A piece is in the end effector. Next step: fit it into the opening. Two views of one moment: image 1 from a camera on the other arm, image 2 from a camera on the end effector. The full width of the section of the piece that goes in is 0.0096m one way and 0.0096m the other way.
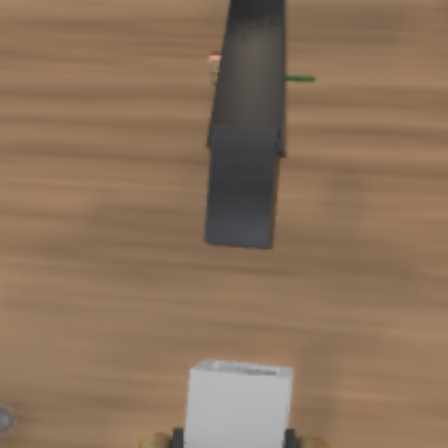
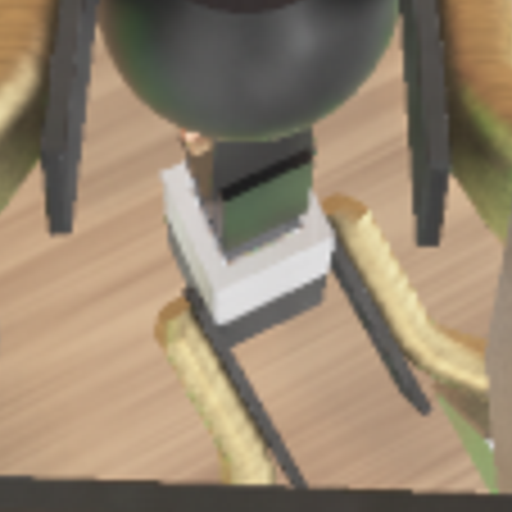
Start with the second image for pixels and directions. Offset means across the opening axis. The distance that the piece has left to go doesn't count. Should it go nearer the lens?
No
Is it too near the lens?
Yes
